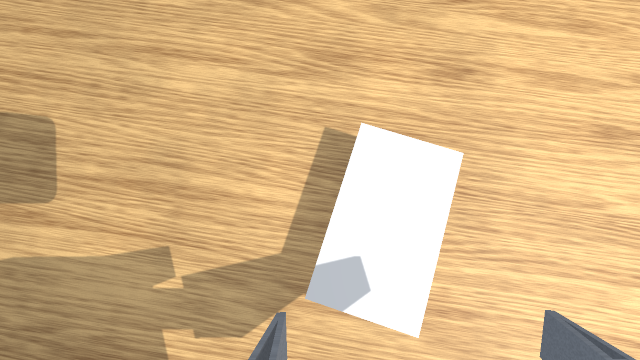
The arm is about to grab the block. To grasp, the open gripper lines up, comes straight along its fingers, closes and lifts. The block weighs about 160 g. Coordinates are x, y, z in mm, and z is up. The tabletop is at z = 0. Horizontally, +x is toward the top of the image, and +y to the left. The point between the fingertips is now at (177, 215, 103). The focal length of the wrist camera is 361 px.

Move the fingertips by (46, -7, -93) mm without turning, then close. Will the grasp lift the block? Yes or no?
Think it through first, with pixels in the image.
Open fingertips: (315, 222) and (448, 221)
Their height above the table: 10 mm
Way in: clear.
The fingers overlap it by 27 mm from their tips.
Width at the pads: 69 mm
Once gripped, the pads press on it head-on.
Weight: about 160 g
Center of mass: (383, 226)
The pads can hold that.
Answer: Yes
